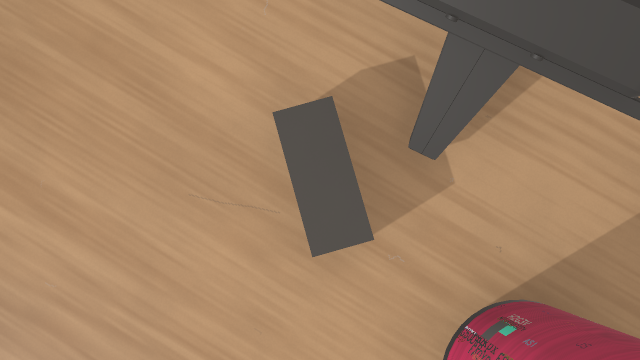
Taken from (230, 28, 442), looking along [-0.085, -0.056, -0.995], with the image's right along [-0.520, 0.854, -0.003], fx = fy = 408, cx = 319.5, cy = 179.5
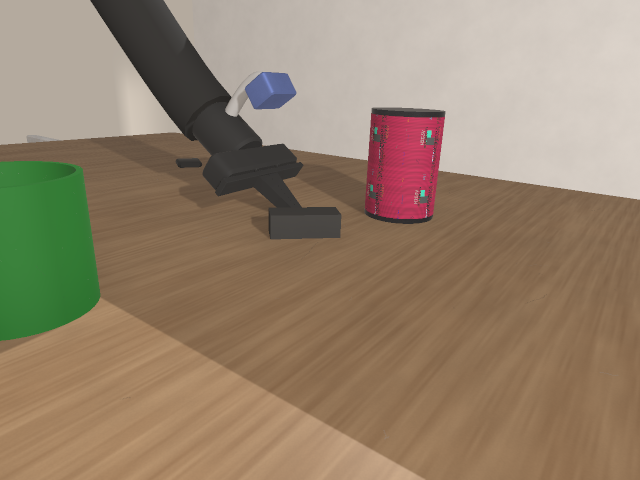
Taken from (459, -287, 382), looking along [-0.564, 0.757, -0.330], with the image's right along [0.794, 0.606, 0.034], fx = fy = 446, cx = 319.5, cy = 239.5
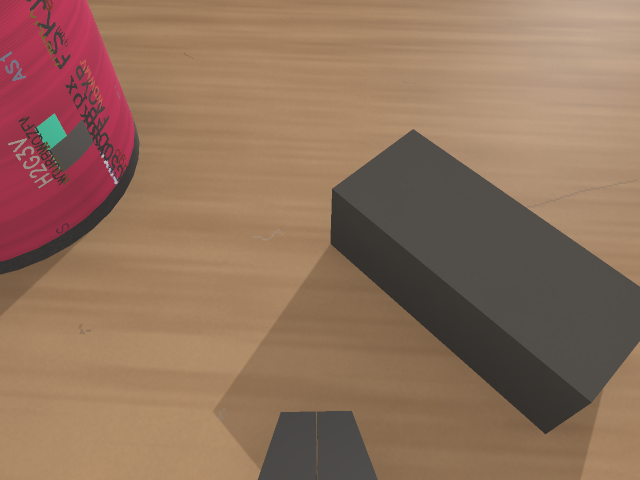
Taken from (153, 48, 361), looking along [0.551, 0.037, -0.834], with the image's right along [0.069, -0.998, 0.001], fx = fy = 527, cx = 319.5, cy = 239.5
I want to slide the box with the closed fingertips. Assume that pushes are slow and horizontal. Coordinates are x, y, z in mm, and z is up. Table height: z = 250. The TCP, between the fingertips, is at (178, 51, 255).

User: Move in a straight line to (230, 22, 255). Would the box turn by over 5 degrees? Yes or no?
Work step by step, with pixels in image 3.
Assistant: The push goes from (316, 433) to (447, 222).
In image 3, it goes mostly up.
The center of mass is at (474, 270). Projected to the push's height, it's at (467, 283).
The push's line passes left of the center of mass.
Pushing up, left of the center of mass, turns it clockwise.
Answer: Yes

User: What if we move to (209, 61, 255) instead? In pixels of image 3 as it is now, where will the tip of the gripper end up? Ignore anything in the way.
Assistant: (280, 288)

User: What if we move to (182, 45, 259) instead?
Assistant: (346, 405)
